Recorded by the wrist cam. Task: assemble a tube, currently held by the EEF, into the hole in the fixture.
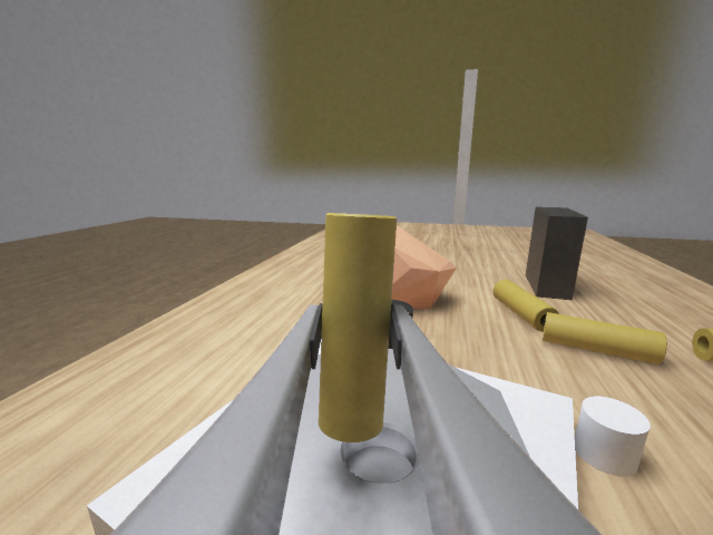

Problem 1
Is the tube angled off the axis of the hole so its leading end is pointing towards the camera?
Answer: Yes
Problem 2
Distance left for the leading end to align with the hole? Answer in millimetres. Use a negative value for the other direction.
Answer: -10.6
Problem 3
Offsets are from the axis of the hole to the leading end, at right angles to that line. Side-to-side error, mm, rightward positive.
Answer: -10.6 mm
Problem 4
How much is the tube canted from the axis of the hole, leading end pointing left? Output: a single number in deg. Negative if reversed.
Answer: 3
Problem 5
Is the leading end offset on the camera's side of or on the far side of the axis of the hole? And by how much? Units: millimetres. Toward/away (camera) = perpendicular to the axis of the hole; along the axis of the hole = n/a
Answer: Camera's side, 6.4 mm
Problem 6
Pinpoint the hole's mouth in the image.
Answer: (380, 449)
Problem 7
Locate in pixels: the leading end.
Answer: (350, 422)
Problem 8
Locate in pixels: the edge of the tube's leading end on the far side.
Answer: (351, 405)
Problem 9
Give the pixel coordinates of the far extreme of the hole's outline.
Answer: (379, 423)
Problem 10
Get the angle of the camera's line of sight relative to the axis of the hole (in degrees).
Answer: 46 degrees
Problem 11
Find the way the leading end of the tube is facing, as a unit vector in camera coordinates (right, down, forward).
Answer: [-0.05, 0.99, 0.15]
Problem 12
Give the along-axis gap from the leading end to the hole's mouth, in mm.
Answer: 17.4 mm
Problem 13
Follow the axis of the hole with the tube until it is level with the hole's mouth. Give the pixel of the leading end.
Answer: (350, 462)
